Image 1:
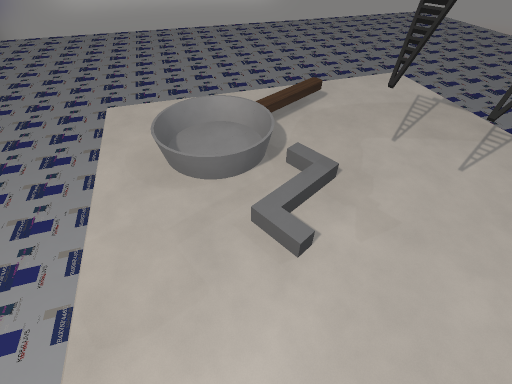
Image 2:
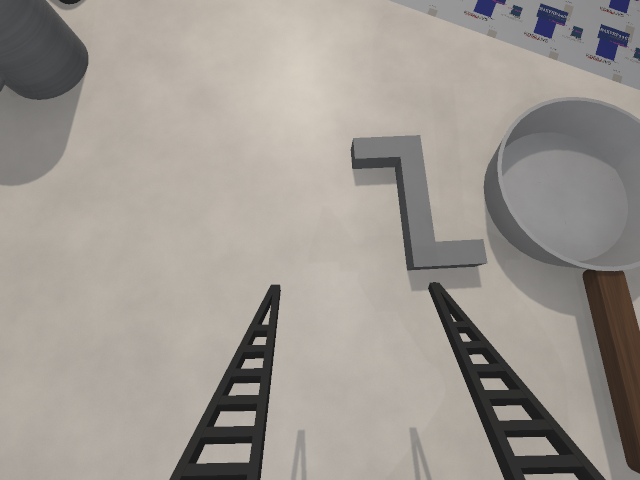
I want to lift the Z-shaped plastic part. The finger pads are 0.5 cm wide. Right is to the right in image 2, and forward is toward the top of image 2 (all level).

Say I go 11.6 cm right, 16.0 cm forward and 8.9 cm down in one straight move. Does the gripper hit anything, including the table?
Yes
